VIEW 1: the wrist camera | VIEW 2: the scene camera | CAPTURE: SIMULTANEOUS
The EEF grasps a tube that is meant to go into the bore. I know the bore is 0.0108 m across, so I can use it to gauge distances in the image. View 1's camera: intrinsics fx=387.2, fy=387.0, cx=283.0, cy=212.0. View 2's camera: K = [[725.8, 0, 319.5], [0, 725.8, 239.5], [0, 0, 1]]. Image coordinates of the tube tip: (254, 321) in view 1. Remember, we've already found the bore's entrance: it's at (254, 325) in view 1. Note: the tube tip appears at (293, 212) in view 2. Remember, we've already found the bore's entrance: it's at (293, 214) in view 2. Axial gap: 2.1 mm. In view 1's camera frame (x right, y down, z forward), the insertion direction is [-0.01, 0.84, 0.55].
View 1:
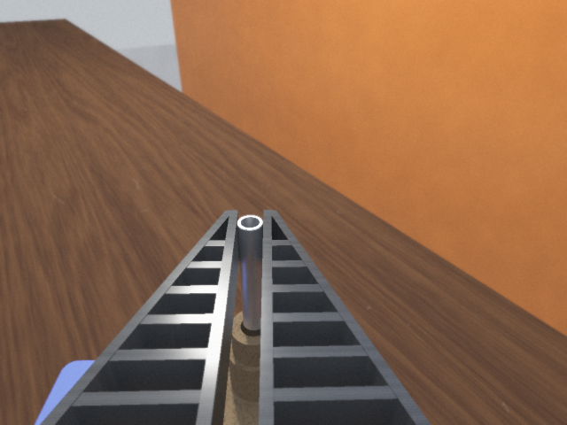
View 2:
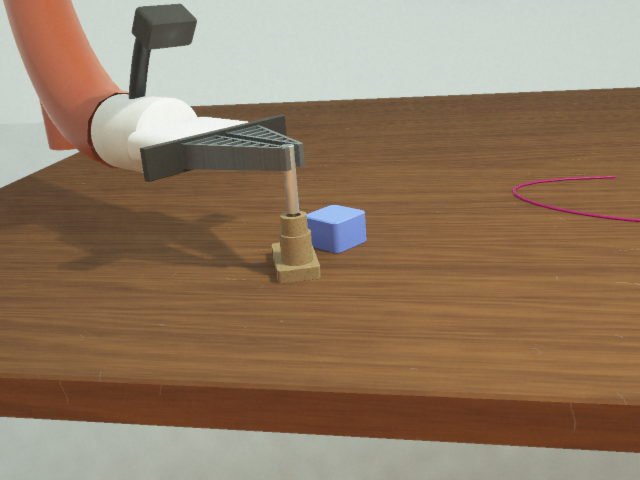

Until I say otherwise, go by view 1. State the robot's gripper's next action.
It's lined up and straight, so slide it straight in.
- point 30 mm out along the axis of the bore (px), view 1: (251, 268)
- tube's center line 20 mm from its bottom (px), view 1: (252, 284)
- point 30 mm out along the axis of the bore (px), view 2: (289, 173)
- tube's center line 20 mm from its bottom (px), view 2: (290, 184)
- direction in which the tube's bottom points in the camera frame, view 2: [0.07, 0.94, 0.33]
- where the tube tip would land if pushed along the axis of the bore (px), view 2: (293, 214)
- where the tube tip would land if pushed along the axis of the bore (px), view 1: (254, 325)
